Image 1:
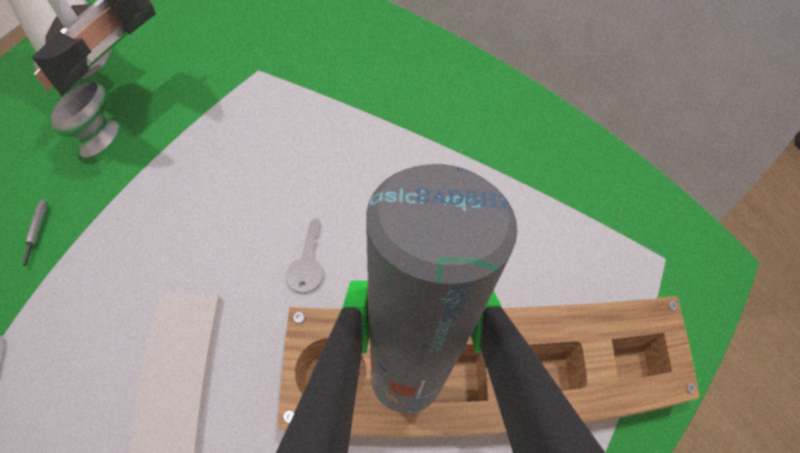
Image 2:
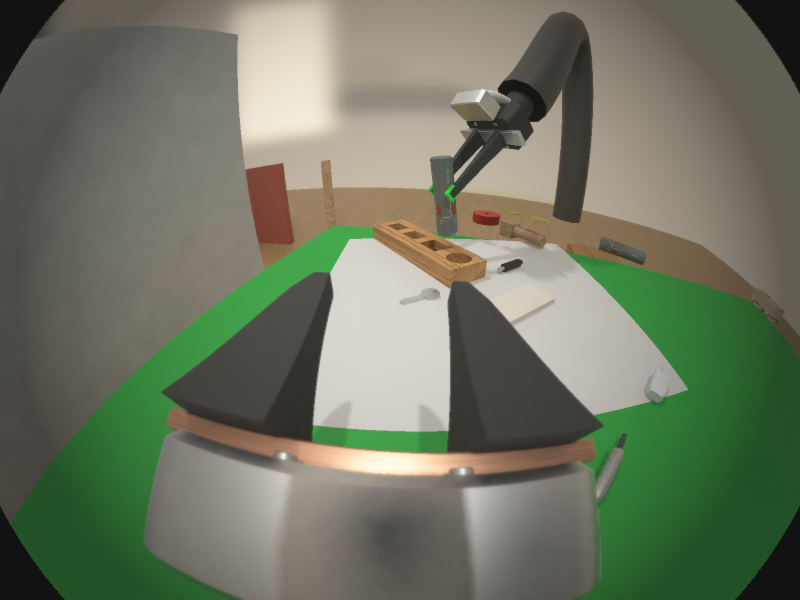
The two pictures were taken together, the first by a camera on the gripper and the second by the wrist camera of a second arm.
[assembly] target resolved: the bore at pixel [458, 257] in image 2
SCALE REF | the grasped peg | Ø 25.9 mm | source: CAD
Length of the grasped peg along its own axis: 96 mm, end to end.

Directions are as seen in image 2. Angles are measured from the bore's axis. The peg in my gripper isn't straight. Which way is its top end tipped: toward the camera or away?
Toward the camera.
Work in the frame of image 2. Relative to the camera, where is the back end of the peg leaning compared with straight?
Toward the camera
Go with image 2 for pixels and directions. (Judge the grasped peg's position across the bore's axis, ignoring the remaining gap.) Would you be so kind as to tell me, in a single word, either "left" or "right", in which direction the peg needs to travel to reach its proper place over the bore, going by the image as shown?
right
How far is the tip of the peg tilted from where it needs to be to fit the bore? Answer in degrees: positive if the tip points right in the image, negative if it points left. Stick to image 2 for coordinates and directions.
+6°
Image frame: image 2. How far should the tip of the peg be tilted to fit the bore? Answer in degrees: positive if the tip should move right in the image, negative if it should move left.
-6°
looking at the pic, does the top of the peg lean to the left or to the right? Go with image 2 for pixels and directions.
left
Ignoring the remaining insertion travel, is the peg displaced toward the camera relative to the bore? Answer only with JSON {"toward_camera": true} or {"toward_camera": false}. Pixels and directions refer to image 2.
{"toward_camera": false}
